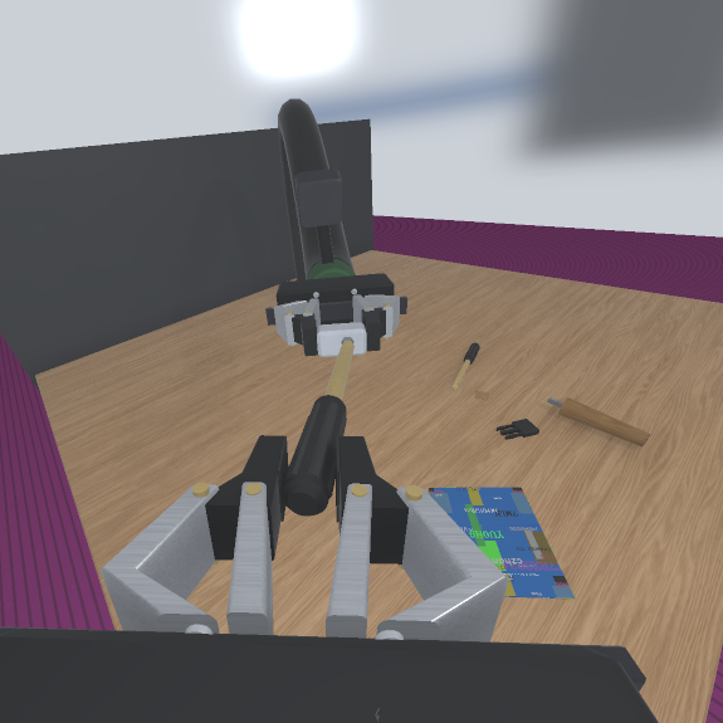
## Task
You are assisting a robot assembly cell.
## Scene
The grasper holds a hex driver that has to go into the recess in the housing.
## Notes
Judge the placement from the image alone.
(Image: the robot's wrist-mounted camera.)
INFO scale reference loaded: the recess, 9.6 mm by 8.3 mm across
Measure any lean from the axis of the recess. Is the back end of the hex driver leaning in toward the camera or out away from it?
toward
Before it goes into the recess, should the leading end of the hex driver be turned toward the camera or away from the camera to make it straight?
toward
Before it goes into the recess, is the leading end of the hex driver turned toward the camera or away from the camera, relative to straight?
away
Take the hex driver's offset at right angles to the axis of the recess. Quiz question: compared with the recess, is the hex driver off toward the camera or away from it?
Toward it
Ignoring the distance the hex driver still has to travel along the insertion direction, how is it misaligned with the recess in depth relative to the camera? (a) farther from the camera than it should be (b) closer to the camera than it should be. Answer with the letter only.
b
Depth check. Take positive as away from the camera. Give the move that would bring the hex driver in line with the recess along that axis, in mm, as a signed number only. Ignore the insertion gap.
+2
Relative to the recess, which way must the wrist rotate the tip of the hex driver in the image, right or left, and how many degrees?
Left, 8.1 degrees
